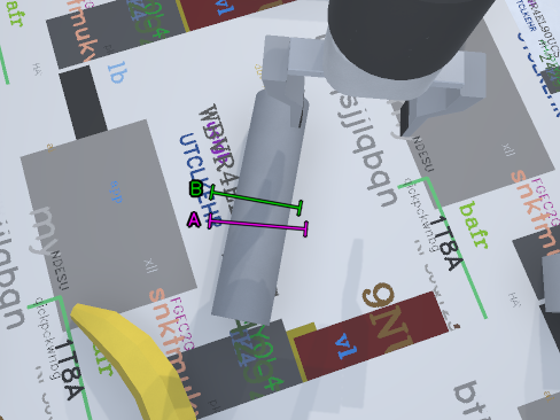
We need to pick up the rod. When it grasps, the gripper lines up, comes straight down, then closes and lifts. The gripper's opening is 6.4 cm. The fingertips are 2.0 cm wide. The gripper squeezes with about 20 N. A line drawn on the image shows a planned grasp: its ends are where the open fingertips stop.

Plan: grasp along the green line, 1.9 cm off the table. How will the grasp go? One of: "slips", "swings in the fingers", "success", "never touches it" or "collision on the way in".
success
